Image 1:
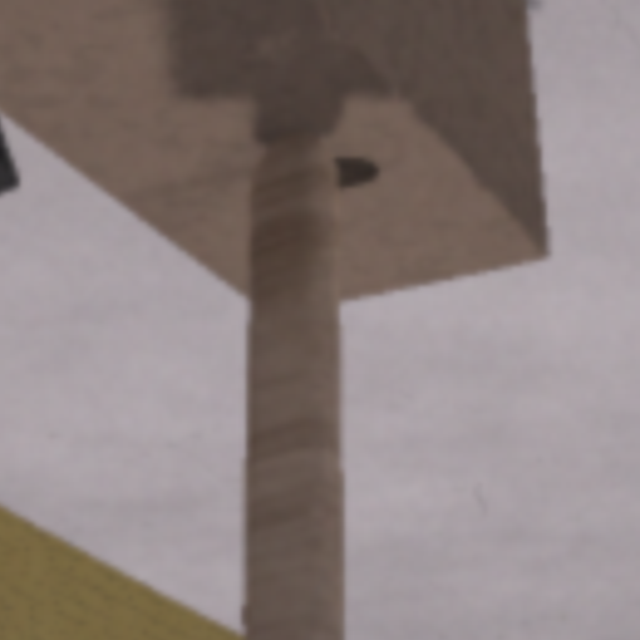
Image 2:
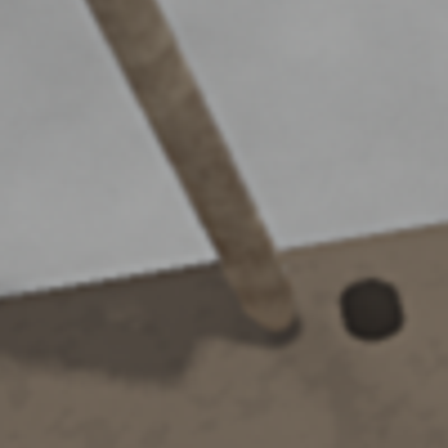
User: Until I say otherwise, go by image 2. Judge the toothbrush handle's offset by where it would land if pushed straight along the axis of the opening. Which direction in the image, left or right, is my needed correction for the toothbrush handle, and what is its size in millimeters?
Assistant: Right, 10.6 mm
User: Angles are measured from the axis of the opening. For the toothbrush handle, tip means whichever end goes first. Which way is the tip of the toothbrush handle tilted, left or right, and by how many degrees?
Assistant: Right, 13 degrees
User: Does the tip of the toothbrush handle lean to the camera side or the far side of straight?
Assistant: It leans to the camera side, by 4°.
